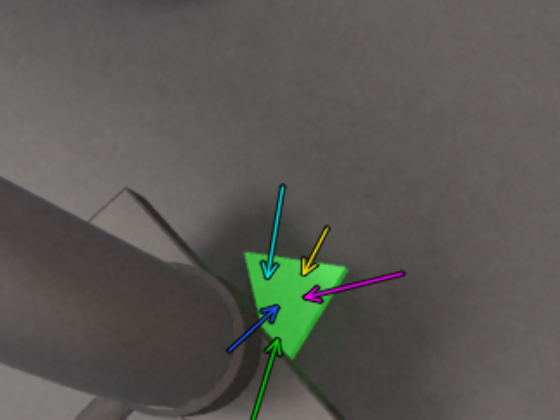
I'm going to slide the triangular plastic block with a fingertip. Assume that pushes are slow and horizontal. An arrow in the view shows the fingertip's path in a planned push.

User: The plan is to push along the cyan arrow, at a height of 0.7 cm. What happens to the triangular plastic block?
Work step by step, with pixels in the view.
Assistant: The push goes from (282, 186) to (267, 277).
In the view, it goes mostly down.
The center of mass is at (290, 300).
The push's line passes left of the center of mass.
Pushing down, left of the center of mass, turns it counterclockwise.
Answer: It slides, and turns counterclockwise by about 20° (seen from above).
